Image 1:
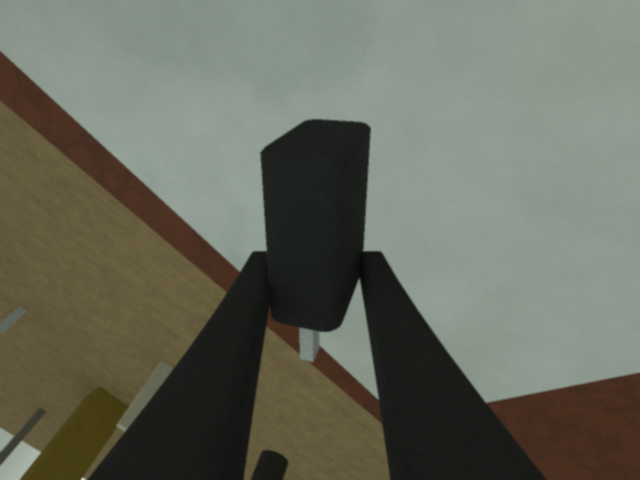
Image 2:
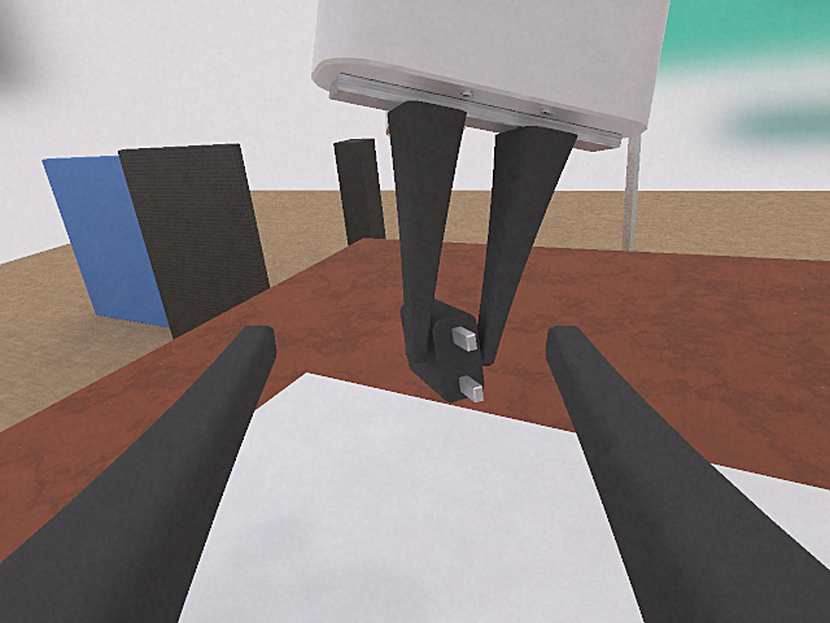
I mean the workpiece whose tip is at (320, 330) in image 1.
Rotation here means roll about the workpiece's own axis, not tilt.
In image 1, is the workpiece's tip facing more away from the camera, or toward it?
away
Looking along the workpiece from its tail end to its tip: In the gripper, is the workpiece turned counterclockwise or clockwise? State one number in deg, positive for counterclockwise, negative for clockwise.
-16.6
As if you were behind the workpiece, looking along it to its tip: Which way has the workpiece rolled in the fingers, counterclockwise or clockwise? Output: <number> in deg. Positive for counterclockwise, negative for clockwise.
-16.6
